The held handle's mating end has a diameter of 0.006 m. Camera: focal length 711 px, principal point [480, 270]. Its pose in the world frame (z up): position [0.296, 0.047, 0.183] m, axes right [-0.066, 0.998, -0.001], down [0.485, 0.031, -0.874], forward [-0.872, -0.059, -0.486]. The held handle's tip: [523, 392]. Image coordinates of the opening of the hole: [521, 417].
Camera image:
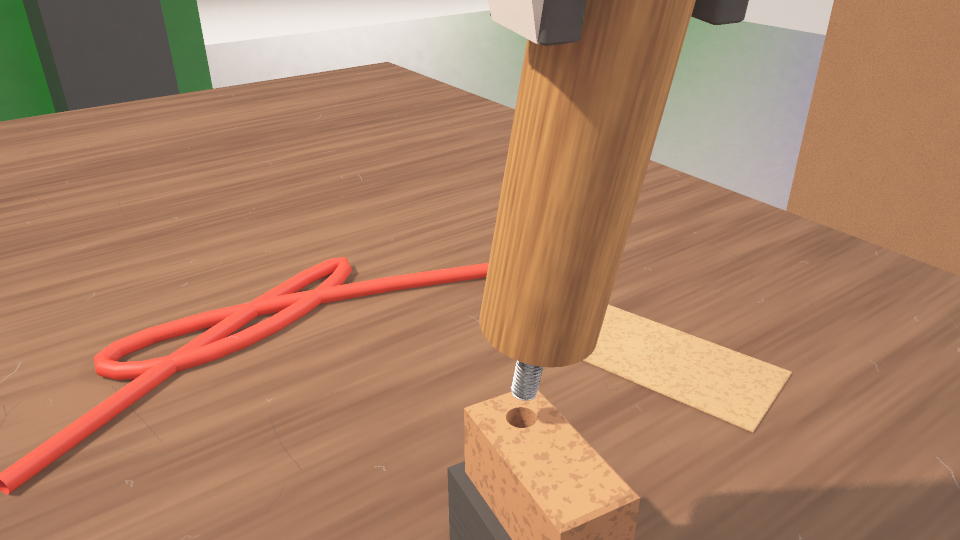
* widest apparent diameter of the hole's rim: 31 px
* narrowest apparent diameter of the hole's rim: 21 px
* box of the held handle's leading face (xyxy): [510, 383, 536, 401]
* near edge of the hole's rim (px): [521, 427]
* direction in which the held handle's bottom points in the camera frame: [-0.13, 0.82, 0.56]
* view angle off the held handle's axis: 47 deg
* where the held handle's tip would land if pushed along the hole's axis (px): [522, 418]
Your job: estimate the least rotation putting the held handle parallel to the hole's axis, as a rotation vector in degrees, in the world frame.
[8, -5, 0]
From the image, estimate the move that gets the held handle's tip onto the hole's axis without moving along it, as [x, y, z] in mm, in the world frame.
[-0.5, -0.3, 0.0]
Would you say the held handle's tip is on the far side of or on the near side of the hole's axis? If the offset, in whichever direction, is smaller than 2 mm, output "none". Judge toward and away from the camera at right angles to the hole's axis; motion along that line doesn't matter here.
none
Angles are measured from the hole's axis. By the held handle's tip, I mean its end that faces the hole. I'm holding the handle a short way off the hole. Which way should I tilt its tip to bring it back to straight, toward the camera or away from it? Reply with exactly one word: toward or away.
toward
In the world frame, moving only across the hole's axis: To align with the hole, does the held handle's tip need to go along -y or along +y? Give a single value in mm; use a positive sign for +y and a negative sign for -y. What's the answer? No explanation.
-0.3
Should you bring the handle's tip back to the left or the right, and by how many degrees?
The right, 8°
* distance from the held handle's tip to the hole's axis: 0.5 mm
